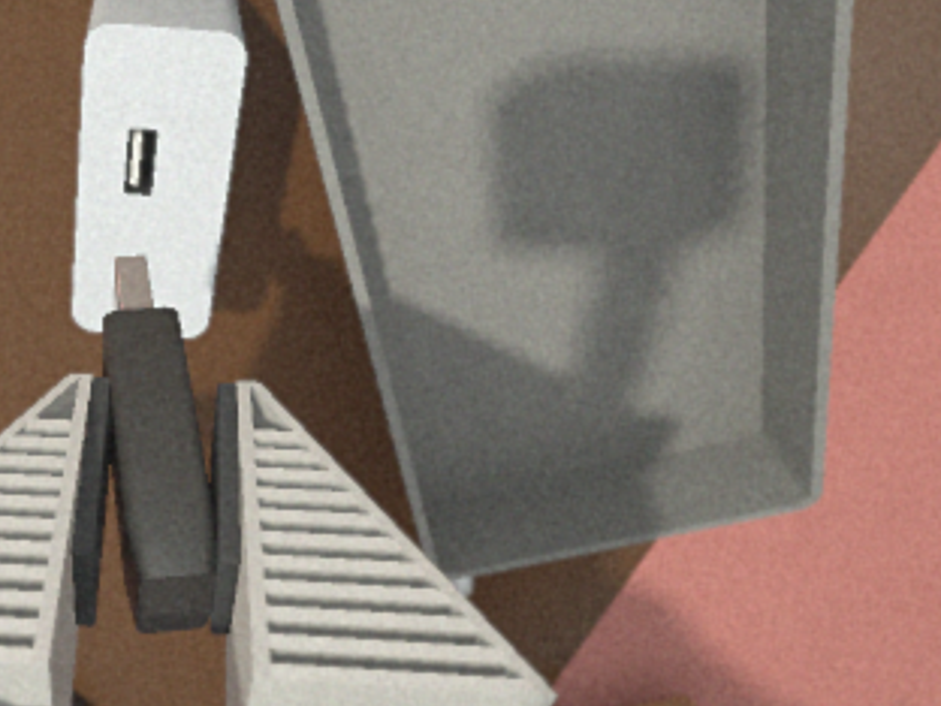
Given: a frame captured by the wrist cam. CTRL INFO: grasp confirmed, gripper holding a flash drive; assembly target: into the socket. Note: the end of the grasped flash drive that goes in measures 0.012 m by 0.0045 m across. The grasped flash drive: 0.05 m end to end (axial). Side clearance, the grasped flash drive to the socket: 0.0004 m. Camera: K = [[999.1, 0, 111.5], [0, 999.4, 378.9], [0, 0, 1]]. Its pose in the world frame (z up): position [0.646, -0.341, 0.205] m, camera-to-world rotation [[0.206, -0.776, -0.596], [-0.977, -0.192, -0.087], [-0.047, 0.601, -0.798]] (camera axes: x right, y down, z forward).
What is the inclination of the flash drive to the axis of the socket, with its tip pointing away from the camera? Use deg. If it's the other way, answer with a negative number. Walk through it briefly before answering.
If it were straight, the flash drive would be seen about 32° from end-on
It's seen about 49° from end-on
Its back end leans 49 - 32 = 17° away from the camera, so its tip points toward the camera
Answer: -17
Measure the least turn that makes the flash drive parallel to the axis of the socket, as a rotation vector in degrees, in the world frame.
[-12, 15, 0]
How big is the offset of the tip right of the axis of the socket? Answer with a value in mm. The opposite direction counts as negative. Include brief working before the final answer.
Tip at [129, 283], socket at [140, 162]
Gap along the axis ≈ 40.6 mm
Pushed straight in, it lands at [136, 163]
Its miss has a component of 3.7 px left
Scale that way ≈ 5.64 px/mm
Offset = 3.7 / 5.64 = 0.7 mm
Answer: -0.7
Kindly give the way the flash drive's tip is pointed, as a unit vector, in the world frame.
[0.25, 0.20, -0.95]
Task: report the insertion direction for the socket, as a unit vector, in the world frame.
[0.00, 0.00, -1.00]
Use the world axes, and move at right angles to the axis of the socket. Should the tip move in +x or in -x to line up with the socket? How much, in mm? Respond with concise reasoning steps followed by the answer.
Move right ≈ 0.7 mm, along [0.17, -0.99, 0.00]
Move away from the camera ≈ -0.2 mm, along [-0.99, -0.17, 0.00]
x: 0.7 × 0.17 + -0.2 × -0.99 = 0.3 mm
Answer: +x, 0.3 mm
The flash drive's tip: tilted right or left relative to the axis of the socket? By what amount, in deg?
Left, 9 deg
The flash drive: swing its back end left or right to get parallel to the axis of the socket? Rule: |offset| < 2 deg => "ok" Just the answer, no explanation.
Left
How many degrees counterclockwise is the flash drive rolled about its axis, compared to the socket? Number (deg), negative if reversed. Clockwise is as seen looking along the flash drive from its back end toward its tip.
3
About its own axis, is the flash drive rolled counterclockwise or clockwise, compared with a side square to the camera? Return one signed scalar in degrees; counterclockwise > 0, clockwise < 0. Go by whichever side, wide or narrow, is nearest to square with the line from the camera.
-7
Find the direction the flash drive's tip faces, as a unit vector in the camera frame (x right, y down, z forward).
[-0.10, -0.80, 0.59]
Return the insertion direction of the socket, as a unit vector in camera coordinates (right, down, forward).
[0.05, -0.60, 0.80]
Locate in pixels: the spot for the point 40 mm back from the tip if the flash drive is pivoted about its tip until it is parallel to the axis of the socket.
[117, 468]
